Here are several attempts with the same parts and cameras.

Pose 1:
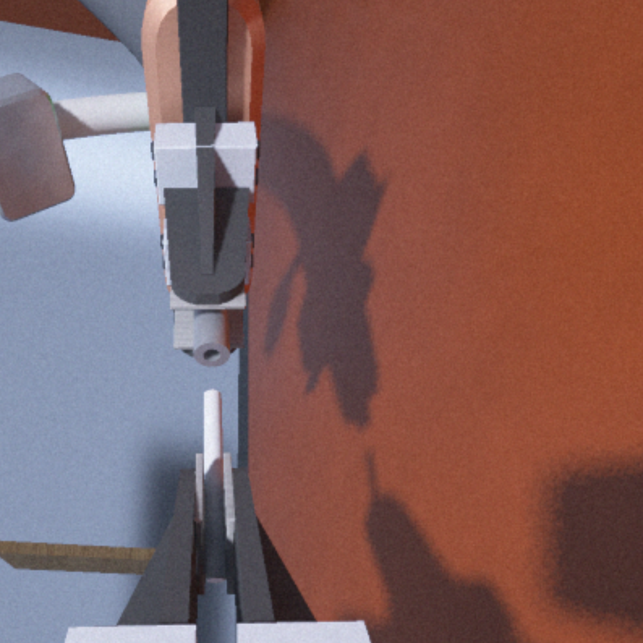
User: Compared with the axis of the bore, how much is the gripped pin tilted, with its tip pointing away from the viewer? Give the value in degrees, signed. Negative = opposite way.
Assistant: 0

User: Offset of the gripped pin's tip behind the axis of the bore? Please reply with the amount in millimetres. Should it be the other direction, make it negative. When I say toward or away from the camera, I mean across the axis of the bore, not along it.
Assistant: 0.0

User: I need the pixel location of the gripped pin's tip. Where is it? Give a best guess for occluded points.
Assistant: (212, 394)

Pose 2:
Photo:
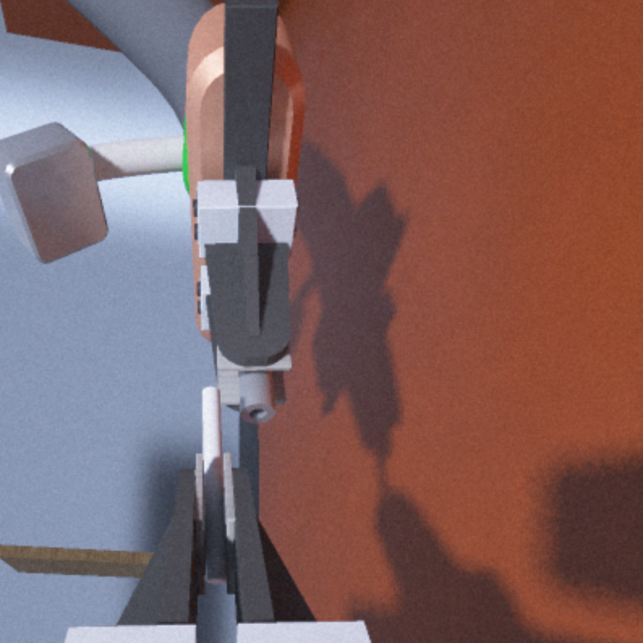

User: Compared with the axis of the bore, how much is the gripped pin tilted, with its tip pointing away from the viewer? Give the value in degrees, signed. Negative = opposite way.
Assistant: -3

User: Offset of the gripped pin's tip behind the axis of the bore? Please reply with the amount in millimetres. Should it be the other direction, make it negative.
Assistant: -13.0

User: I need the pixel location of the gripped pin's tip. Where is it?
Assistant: (211, 390)
